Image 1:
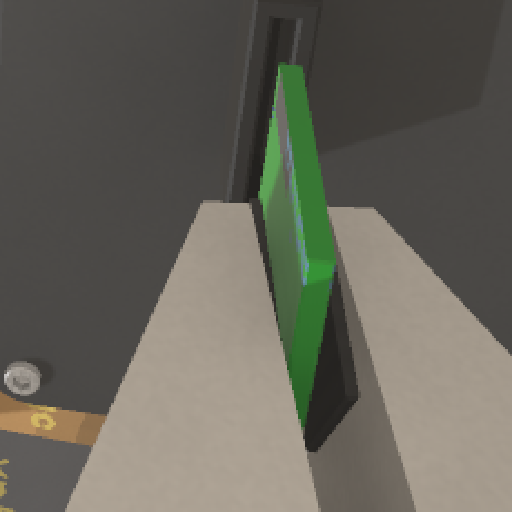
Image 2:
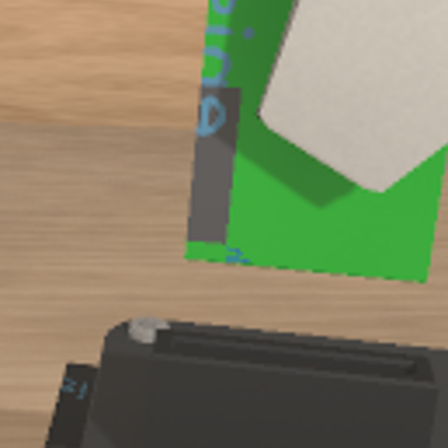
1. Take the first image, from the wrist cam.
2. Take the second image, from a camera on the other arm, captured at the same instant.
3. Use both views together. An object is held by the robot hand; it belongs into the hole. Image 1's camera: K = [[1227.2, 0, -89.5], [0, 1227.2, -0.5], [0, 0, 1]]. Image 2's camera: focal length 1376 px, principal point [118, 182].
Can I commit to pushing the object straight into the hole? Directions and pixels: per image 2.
Yes. It's lined up and straight, so guide it straight in.
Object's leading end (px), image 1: [274, 167]
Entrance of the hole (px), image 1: [270, 120]
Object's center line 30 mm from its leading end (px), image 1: [296, 368]
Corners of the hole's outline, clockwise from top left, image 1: [273, 19], [297, 21], [266, 214], [244, 212]
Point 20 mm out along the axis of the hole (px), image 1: [282, 227]
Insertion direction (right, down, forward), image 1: [0.20, -0.42, 0.89]
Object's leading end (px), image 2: [304, 268]
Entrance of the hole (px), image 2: [293, 354]
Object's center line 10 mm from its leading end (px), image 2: [316, 172]
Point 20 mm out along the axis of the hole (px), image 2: [317, 167]
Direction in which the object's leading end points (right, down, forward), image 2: [-0.07, 0.94, 0.32]
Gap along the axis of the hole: 9.6 mm
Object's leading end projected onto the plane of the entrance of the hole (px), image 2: [293, 355]
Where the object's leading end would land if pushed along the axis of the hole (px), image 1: [268, 120]
